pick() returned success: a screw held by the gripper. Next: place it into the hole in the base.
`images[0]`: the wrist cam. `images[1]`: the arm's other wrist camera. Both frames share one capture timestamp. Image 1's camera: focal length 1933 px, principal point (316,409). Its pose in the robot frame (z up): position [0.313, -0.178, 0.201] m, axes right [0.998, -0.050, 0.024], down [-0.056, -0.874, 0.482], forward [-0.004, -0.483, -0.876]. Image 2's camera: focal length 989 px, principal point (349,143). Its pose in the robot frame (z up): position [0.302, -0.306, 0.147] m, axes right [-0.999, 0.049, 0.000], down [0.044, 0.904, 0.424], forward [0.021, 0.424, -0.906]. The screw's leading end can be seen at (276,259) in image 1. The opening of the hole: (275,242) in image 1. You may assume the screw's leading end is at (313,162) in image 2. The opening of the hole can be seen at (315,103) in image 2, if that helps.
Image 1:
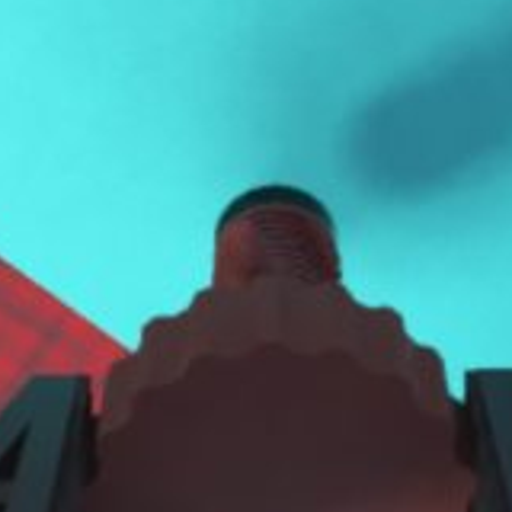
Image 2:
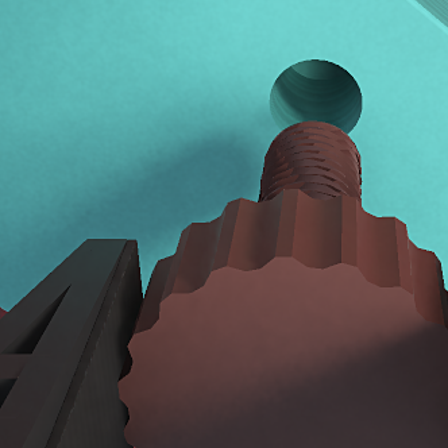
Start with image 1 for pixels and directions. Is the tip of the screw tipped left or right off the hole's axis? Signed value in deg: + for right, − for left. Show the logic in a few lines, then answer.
Tip at (276,259)
30 mm back along its center line: (278,416)
If it were straight, that would be at (278,416)
The difference has a component of 0.0 px right
At about 12.65 px/mm, that's 0.0 / 12.65 = 0.0 mm
Its tail end leans asin(0.0 / 30) = 0° that way
So: 0
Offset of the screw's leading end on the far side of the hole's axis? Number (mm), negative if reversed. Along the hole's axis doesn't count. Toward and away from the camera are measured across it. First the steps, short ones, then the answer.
Image 1: tip at (276,259), hole at (275,242)
Image 2: tip at (313,162), hole at (315,103)
Let g be the gap along the axis, d the offset away from image 1's camera, and s the offset to the right in image 1
s ≈ 0.0 mm
In image 1 it looks 1.6 mm out along the axis: 0.41 g + 0.91 d = 1.6
In image 2 it looks 7.3 mm out along the axis: 0.39 g - 0.92 d + 0.08 s = 7.3
Solving: g = 11.1 mm, d = -3.2 mm
So: -3.2
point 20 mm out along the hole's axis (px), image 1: (276,333)
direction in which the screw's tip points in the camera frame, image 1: [-0.02, -0.48, 0.88]
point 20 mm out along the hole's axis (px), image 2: (310,171)
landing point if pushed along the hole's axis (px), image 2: (315,125)
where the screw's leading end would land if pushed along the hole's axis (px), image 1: (275,212)
